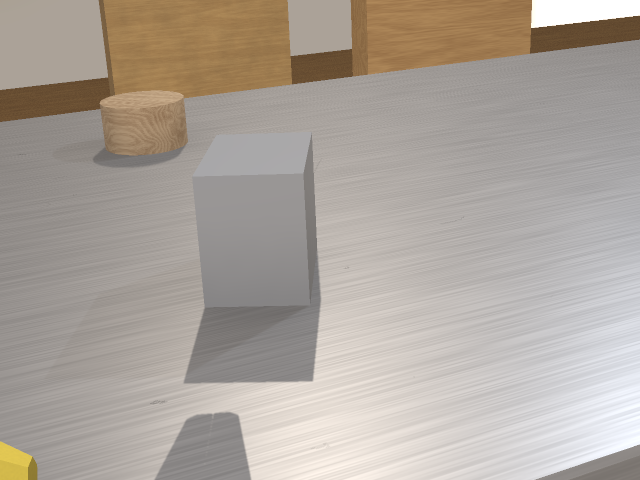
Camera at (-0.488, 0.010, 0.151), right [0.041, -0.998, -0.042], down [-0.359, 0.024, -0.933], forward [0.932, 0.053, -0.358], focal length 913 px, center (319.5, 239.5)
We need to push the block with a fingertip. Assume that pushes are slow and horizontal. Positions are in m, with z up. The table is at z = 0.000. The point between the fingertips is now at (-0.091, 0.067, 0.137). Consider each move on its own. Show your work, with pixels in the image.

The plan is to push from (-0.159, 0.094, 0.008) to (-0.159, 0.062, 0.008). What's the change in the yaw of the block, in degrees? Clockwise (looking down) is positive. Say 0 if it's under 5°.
Center of mass: (260, 215)
Path: (157, 282) to (237, 281)
Looking along the push, its line passes 0.025 m right of the center of mass.
Pushing on the right turns it counterclockwise.
Answer: -35

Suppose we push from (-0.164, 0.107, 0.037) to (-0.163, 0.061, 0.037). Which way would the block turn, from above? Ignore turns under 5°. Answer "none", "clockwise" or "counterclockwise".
Center of mass: (260, 215)
Path: (114, 220) to (234, 216)
Looking along the push, its line passes 0.029 m right of the center of mass.
Pushing on the right turns it counterclockwise.
Answer: counterclockwise

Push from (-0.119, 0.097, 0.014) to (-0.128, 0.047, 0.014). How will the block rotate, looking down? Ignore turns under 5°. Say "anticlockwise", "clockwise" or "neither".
Center of mass: (260, 215)
Path: (169, 232) to (280, 238)
Looking along the push, its line passes 0.007 m left of the center of mass.
Pushing on the left turns it clockwise.
Answer: clockwise

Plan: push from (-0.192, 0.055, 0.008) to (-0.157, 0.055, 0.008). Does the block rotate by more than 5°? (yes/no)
Center of mass: (260, 215)
Path: (246, 319) to (256, 281)
Looking along the push, its line passes 0.001 m left of the center of mass.
That leaves almost no lever to turn it.
Answer: no

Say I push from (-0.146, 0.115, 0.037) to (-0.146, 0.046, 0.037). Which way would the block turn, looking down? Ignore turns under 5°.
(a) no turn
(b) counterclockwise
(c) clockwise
Center of mass: (260, 215)
Path: (106, 206) to (276, 201)
Looking along the push, its line passes 0.013 m right of the center of mass.
Pushing on the right turns it counterclockwise.
Answer: b
